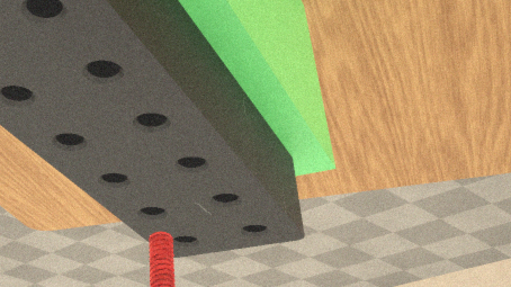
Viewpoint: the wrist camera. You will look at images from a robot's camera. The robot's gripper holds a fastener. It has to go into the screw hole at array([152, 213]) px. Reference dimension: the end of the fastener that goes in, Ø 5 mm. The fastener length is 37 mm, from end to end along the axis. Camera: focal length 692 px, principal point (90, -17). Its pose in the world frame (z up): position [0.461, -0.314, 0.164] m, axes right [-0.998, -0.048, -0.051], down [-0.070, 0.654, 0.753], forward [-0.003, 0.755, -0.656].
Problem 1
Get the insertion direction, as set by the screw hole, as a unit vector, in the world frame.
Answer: [0.00, 0.00, -1.00]

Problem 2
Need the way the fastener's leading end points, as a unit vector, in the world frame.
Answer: [-0.02, 0.24, -0.97]

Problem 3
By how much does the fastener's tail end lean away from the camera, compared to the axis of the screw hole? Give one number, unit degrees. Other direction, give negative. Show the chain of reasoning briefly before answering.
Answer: If it were straight, the fastener would be seen about 69° from end-on
It's seen about 55° from end-on
Its tail end leans 69 - 55 = 14° closer to the camera, so its leading end points farther from the camera
Final answer: -14

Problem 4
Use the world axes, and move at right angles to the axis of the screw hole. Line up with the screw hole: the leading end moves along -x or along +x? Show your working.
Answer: Move right ≈ -1.8 mm, along [-0.99, -0.12, 0.00]
Move farther from the camera ≈ 40.8 mm, along [-0.12, 0.99, 0.00]
x: -1.8 × -0.99 + 40.8 × -0.12 = -3.1 mm
Final answer: -x

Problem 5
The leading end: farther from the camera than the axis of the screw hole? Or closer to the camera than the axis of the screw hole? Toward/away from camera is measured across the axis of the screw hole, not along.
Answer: Closer

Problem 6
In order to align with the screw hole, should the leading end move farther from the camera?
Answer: Yes
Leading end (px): (160, 238)
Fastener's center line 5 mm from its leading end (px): (161, 260)
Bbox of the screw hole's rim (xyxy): [140, 208, 164, 218]
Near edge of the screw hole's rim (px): (152, 208)
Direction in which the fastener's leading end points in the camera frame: [0.05, -0.58, 0.82]
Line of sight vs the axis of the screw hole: 67°
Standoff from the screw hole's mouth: 22.4 mm
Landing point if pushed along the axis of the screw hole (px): (159, 139)
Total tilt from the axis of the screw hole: 14°
